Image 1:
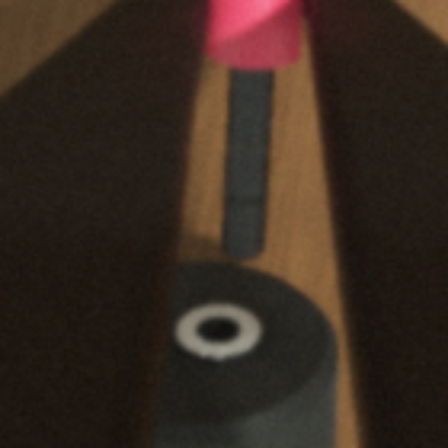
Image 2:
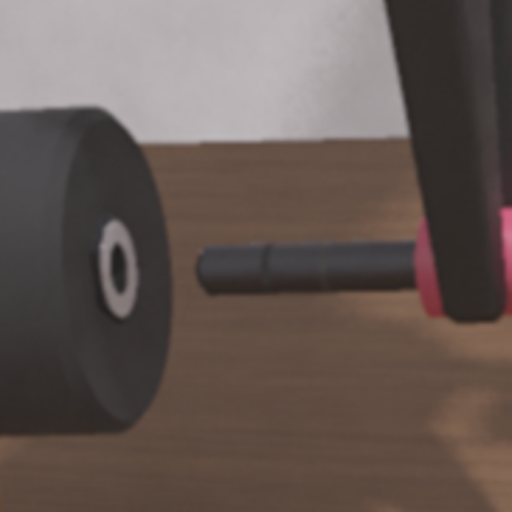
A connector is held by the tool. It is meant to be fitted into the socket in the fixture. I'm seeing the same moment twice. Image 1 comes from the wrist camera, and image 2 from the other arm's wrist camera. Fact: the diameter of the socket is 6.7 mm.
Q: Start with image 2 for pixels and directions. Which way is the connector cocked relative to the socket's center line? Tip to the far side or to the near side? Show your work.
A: If it were straight, the connector would be seen about 71° from end-on
It's seen about 69° from end-on
Its tail end leans 71 - 69 = 2° to the near side, so its tip points to the far side
Final answer: Far side

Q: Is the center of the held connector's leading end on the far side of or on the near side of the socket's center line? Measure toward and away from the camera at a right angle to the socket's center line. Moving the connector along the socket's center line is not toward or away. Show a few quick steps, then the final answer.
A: Image 2: tip at (202, 270), socket at (118, 268)
Image 1: tip at (242, 252), socket at (218, 330)
Let g be the gap along the axis, d the offset away from image 2's camera, and s the offset downward in image 2
s ≈ 0.7 mm
In image 2 it looks 10.4 mm out along the axis: 0.93 g + 0.36 d = 10.4
In image 1 it looks 3.3 mm across the axis (right is positive): -0.97 d + 0.24 s = 3.3
Solving: g = 12.4 mm, d = -3.2 mm
Final answer: Near side
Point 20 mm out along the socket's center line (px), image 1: (219, 203)
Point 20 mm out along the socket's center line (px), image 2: (267, 262)
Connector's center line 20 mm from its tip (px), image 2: (353, 267)
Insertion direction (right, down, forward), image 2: [-0.98, 0.01, 0.20]
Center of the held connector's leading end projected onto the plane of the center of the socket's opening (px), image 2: (109, 274)
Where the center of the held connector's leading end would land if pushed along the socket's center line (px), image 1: (241, 330)

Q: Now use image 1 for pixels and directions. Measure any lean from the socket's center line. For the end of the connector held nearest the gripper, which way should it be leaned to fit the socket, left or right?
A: left

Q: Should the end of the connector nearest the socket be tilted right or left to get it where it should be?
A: right
